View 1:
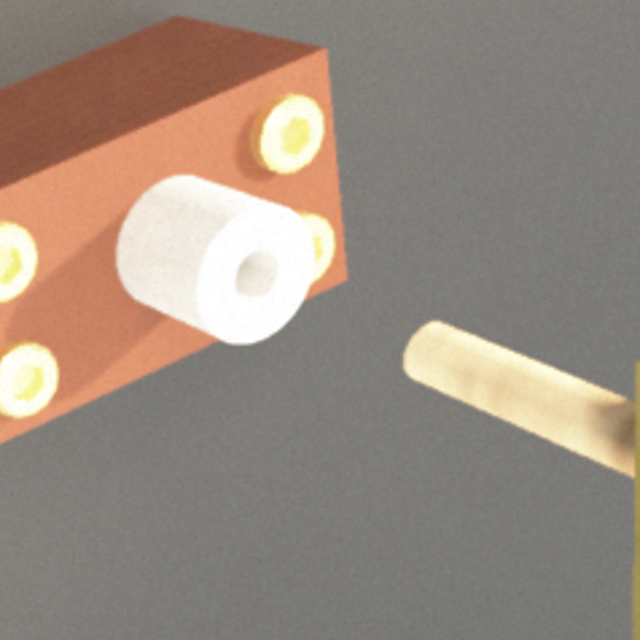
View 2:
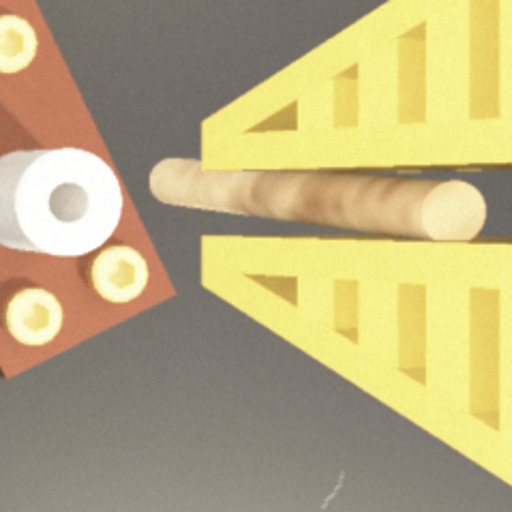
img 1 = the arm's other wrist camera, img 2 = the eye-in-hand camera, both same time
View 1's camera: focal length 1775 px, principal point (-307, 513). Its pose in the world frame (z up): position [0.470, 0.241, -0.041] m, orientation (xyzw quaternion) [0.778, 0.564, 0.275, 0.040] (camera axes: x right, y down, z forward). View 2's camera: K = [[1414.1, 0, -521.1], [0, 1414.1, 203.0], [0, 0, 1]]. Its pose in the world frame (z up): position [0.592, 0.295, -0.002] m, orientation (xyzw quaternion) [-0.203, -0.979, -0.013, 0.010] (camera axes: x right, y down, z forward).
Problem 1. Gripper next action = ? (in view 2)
Tilt the grasped peg's back end 2.9° up in the image, pivoting on its leading end. Shift the grasped peg 2.4 mm down in the image. Then push it straight in.
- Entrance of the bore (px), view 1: (259, 276)
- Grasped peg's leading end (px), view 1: (427, 350)
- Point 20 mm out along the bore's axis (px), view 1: (441, 349)
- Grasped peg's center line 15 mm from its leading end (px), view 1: (606, 427)
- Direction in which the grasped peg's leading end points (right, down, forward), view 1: [-0.42, -0.40, 0.81]
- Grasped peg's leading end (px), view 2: (172, 181)
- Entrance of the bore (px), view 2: (70, 202)
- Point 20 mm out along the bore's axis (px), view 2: (165, 206)
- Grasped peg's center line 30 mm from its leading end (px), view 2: (377, 204)
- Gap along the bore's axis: 21.0 mm
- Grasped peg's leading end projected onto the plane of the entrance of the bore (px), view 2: (71, 179)
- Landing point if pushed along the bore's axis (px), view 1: (236, 273)
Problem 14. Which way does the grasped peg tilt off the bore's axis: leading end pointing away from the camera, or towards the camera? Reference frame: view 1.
Towards
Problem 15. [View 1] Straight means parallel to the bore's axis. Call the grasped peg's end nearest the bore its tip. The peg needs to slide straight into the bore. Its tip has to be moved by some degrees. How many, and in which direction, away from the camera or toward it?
3.1 degrees, away from the camera.
